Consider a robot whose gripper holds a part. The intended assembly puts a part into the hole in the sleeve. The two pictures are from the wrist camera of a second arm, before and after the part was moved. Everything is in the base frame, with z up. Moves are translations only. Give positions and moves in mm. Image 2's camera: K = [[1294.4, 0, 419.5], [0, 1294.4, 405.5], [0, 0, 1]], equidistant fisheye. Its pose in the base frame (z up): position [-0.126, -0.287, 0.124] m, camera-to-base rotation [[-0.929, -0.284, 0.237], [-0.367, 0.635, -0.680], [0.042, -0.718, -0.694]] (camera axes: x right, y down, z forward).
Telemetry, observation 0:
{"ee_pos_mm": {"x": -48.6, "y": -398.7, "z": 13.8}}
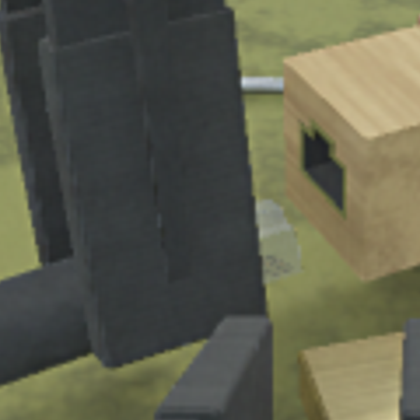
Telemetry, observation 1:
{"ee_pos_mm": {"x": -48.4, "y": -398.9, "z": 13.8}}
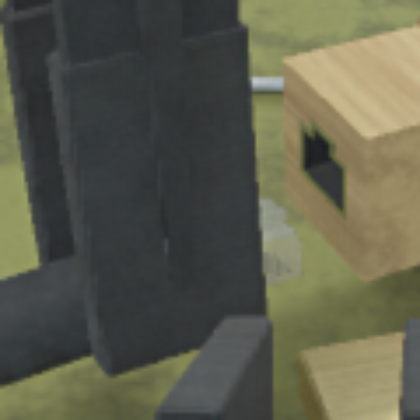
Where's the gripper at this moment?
{"x": -48.4, "y": -398.9, "z": 13.8}

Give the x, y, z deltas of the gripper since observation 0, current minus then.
{"x": 0.2, "y": -0.2, "z": 0.0}
